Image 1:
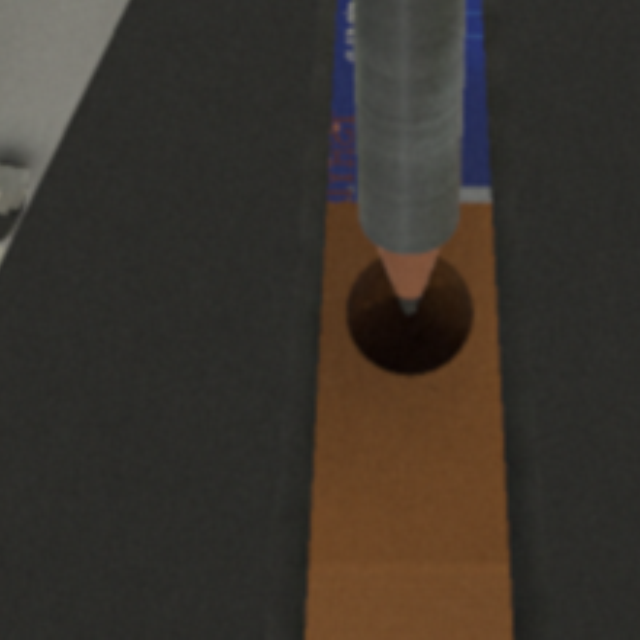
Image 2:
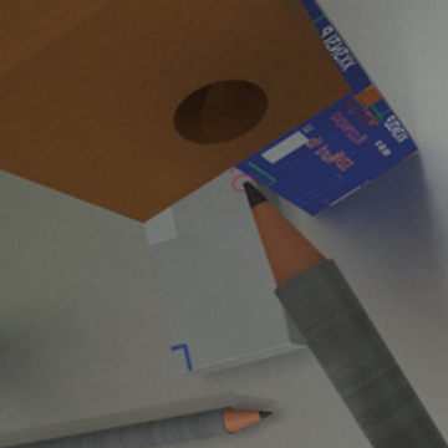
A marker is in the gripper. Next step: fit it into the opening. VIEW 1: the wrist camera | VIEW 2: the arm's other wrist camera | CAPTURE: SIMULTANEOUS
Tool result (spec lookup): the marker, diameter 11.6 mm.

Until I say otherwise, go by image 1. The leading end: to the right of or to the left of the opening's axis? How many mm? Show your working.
Leading end at (409, 309), opening at (409, 311)
Gap along the axis ≈ 17.6 mm
Pushed straight in, it lands at (409, 364)
Its miss has a component of 0.5 px to the left
Scale that way ≈ 7.59 px/mm
Offset = 0.5 / 7.59 = 0.1 mm
Final answer: 0.1 mm left

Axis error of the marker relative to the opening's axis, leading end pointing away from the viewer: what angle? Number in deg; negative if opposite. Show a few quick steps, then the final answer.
If it were straight, the marker would be seen about 22° from end-on
It's seen about 36° from end-on
Its back end leans 36 - 22 = 14° away from the viewer, so its leading end points toward the viewer
Final answer: -14

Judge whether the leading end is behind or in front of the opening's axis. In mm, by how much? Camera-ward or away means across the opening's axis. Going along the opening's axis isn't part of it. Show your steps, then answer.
Image 1: leading end at (409, 309), opening at (409, 311)
Image 2: leading end at (245, 182), opening at (222, 113)
Let g be the gap along the axis, d the offset away from image 1's camera, and s the offset to the right in image 1
s ≈ -0.1 mm
In image 1 it looks 0.2 mm out along the axis: 0.38 g + 0.92 d = 0.2
In image 2 it looks 10.7 mm out along the axis: 0.83 g + 0.54 d + 0.16 s = 10.7
Solving: g = 17.5 mm, d = -7.0 mm
Final answer: 7.0 mm in front
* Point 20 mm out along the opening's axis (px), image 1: (409, 245)
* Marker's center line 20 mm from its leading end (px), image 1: (409, 200)
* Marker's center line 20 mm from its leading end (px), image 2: (311, 286)
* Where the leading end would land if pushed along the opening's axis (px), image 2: (199, 95)

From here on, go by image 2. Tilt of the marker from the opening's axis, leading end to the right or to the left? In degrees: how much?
4 deg left

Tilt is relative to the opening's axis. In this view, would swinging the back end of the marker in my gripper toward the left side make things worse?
No

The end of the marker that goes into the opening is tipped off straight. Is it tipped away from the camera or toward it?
toward
